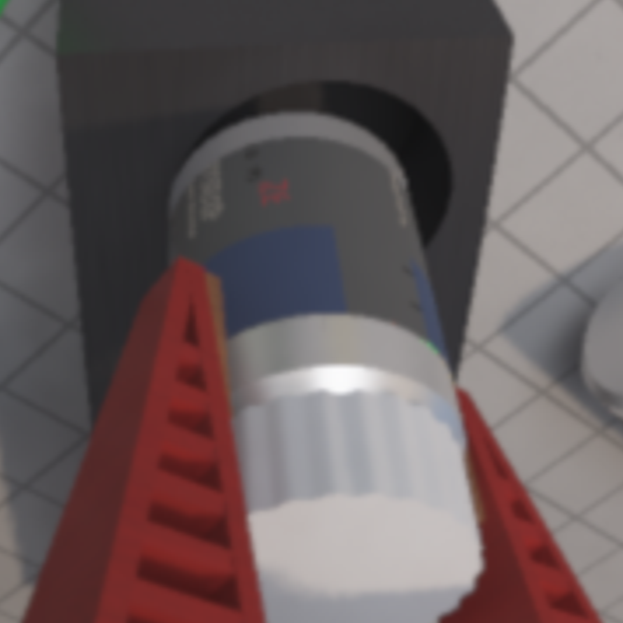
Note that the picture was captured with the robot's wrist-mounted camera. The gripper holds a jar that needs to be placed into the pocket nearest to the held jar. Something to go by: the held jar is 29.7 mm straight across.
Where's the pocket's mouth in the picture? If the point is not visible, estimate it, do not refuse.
(314, 200)
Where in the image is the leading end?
(287, 200)
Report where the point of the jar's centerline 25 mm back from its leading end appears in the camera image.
(305, 344)
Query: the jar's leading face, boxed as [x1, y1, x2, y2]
[185, 117, 387, 274]
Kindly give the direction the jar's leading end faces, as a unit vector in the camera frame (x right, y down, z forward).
[0.00, -0.59, 0.81]
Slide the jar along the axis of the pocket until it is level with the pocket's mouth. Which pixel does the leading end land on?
(286, 196)
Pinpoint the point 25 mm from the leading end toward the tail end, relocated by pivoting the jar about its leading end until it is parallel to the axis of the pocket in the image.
(313, 339)
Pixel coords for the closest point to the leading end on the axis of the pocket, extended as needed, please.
(315, 203)
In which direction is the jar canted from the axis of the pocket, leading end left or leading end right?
right
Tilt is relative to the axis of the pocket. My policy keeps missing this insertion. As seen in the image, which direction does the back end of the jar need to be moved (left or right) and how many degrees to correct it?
Right, 2 degrees
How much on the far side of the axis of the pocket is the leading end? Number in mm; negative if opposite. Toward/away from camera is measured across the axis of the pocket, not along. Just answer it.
-1.5
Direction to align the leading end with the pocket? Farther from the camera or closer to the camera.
farther
